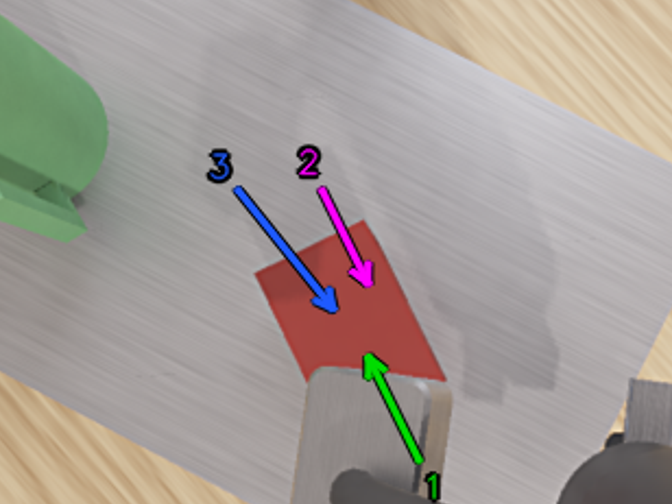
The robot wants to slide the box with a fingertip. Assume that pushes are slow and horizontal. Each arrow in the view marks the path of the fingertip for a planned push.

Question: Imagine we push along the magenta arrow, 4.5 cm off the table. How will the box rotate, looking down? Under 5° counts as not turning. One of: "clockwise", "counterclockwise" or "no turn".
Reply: clockwise
